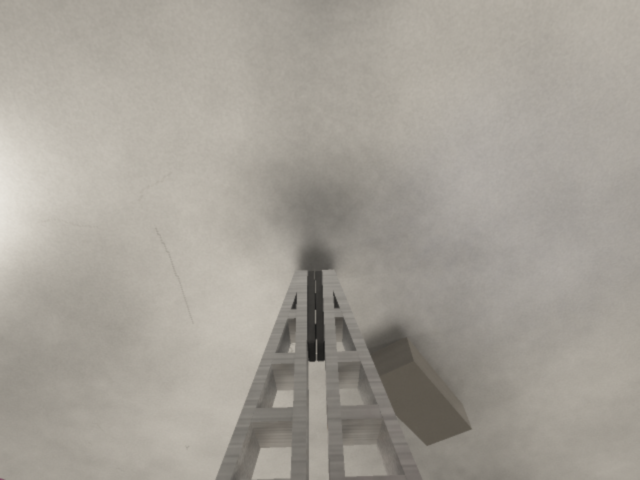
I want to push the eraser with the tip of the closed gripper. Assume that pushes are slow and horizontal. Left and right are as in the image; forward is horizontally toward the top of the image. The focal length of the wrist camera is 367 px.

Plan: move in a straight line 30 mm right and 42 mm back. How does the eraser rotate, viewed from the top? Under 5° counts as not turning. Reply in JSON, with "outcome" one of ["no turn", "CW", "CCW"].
{"outcome": "no turn"}

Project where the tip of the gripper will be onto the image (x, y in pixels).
(392, 365)

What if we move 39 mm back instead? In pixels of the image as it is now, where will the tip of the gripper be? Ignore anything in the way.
(315, 362)

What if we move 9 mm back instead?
(315, 302)
